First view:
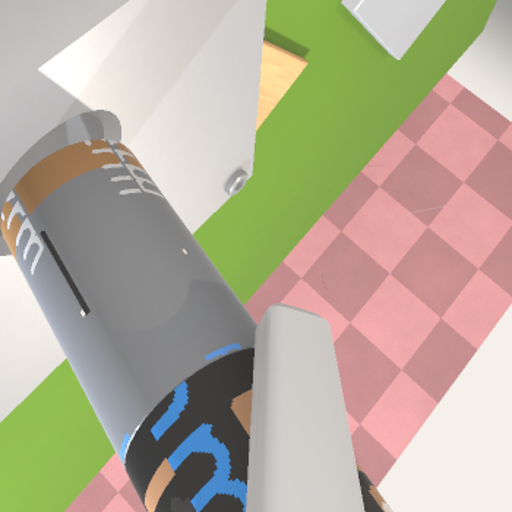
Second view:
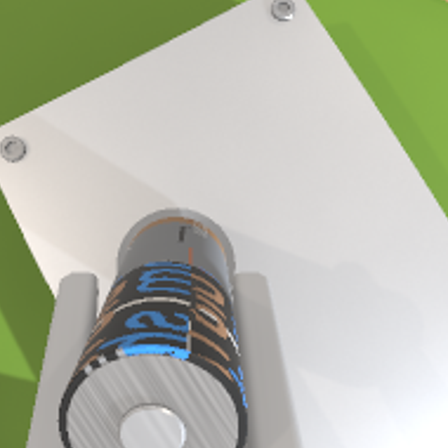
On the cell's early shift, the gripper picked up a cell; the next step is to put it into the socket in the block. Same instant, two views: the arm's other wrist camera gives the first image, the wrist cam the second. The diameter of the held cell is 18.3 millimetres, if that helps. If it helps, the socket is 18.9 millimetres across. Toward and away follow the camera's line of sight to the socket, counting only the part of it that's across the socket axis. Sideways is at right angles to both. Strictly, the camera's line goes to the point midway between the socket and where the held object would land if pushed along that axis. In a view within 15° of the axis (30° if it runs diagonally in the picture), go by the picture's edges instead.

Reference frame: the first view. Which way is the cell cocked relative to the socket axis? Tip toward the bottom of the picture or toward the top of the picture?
up
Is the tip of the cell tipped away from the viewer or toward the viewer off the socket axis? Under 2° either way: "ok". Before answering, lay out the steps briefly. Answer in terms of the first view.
If it were straight, the cell would be seen about 65° from end-on
It's seen about 52° from end-on
Its tail end leans 65 - 52 = 13° toward the viewer, so its tip points away from the viewer
Final answer: away
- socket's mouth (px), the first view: [56, 183]
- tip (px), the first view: [70, 196]
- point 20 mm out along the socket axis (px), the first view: [169, 288]
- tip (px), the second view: [175, 264]
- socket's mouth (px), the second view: [175, 265]
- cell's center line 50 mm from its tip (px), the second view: [160, 371]
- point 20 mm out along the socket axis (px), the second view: [175, 259]
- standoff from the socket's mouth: 2.7 mm
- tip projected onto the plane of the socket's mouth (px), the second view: [175, 265]
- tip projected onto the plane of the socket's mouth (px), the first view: [56, 182]
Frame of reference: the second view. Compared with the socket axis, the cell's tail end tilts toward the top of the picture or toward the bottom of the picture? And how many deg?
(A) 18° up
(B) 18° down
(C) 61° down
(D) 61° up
B
